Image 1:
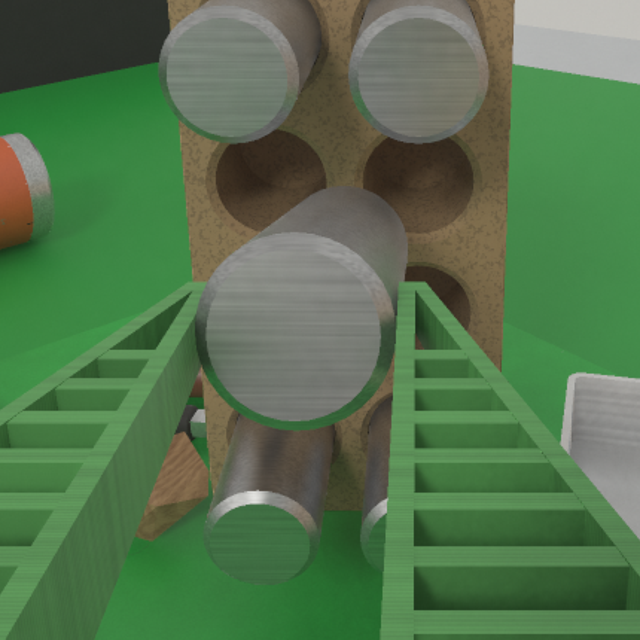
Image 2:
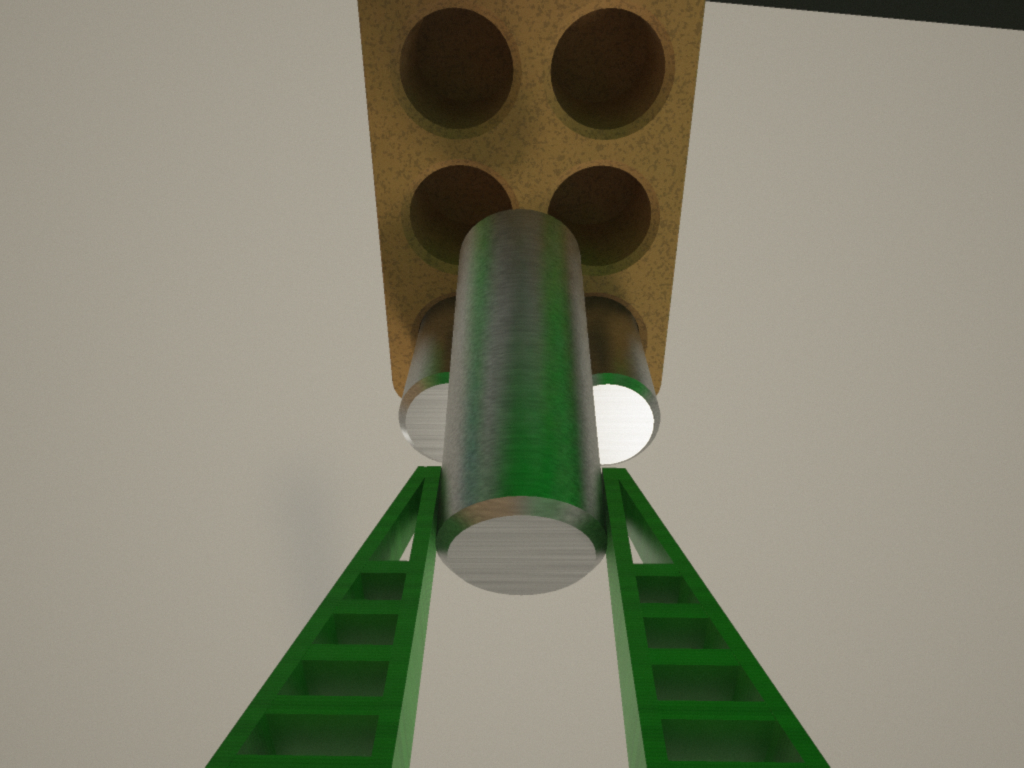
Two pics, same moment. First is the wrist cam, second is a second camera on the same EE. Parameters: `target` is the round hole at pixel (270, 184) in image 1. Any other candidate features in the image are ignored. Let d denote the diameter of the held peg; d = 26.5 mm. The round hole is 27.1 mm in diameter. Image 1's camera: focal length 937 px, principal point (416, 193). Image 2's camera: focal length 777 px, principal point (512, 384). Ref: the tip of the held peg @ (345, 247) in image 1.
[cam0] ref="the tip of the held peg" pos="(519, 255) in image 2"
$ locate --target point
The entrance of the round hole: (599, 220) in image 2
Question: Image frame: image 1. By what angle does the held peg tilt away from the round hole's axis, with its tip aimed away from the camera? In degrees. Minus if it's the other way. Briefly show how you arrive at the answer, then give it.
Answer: If it were straight, the held peg would be seen about 24° from end-on
It's seen about 10° from end-on
Its rear end leans 24 - 10 = 14° toward the camera, so its tip points away from the camera
Final answer: 14
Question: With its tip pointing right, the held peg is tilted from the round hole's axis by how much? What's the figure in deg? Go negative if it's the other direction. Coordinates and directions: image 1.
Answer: 5
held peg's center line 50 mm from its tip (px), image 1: (317, 294)
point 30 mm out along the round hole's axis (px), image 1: (249, 232)
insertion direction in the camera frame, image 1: [0.00, -0.34, 0.94]
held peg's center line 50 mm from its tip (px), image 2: (520, 425)
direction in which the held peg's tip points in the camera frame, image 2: [0.00, -0.72, 0.70]
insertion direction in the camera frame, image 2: [0.02, -0.51, 0.86]
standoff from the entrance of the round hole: 31.8 mm
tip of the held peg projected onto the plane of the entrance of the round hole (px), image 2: (520, 209)
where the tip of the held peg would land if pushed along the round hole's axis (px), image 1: (354, 195)
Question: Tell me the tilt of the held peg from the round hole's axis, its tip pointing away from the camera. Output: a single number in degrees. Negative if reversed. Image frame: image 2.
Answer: -15
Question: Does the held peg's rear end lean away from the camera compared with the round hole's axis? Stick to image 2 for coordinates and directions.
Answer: yes
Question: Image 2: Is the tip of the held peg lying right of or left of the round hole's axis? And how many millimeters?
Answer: left, 19.8 mm
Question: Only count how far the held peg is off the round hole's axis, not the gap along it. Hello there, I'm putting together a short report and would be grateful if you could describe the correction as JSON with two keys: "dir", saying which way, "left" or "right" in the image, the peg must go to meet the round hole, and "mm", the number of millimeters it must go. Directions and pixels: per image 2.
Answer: {"dir": "right", "mm": 19.8}
